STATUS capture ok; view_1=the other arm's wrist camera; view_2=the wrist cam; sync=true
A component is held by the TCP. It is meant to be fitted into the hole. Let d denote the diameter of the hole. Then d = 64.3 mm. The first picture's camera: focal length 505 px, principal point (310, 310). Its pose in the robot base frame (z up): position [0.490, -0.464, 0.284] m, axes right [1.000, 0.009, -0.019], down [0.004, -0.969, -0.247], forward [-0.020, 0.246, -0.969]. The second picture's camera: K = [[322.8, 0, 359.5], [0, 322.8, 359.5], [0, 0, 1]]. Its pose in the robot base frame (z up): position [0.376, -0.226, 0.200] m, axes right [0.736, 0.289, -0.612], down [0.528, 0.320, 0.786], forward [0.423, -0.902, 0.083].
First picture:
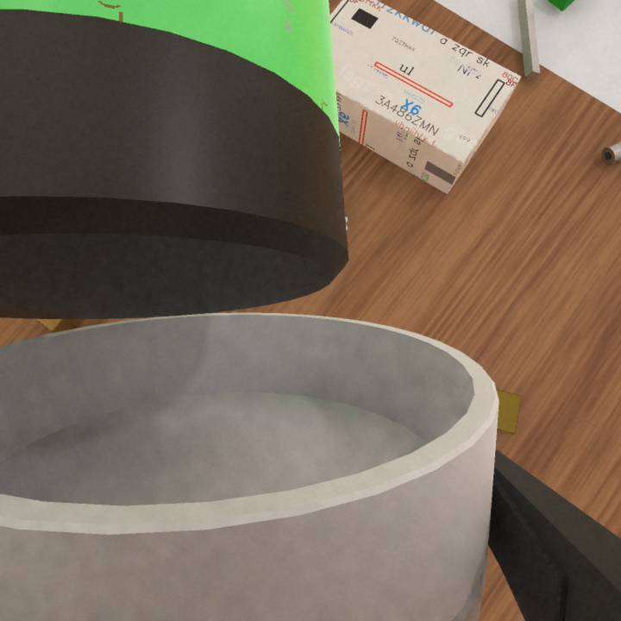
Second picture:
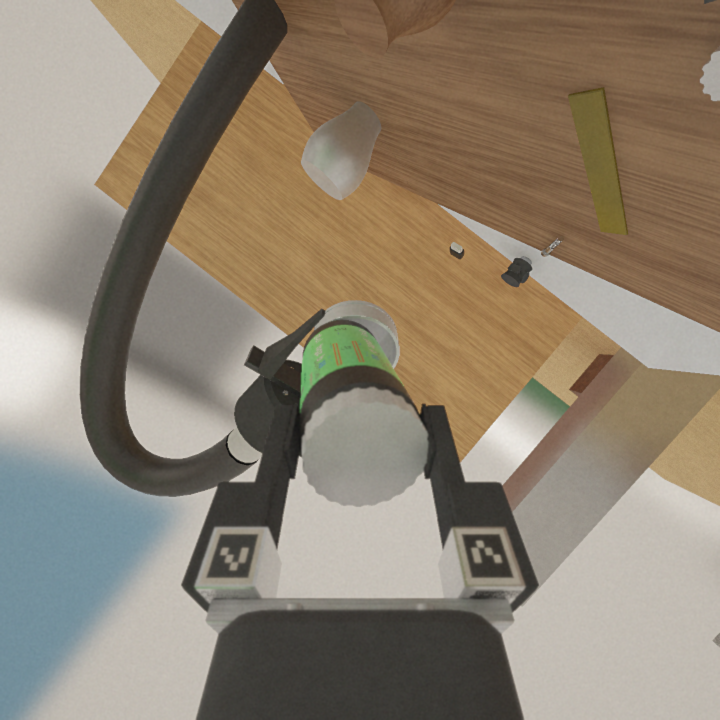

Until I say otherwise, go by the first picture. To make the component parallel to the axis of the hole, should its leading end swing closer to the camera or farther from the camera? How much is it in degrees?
18° farther
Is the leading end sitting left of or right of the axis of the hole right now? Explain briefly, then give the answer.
Leading end at (115, 293), hole at (214, 364)
Gap along the axis ≈ 9.7 mm
Pushed straight in, it lands at (121, 370)
Its miss has a component of 93.2 px left
Scale that way ≈ 8.19 px/mm
Offset = 93.2 / 8.19 = 11.4 mm
Answer: Left
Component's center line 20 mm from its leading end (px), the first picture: (111, 136)
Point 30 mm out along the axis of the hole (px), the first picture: (205, 120)
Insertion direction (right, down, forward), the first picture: [0.00, 0.98, 0.19]
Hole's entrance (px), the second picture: (355, 353)
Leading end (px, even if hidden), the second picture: (341, 356)
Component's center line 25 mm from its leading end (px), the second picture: (344, 369)
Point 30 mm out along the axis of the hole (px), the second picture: (354, 380)
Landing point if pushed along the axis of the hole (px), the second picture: (341, 348)
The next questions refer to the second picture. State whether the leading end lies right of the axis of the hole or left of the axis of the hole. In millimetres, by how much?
10.3 mm left
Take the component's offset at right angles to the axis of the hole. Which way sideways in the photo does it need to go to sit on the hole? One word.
right
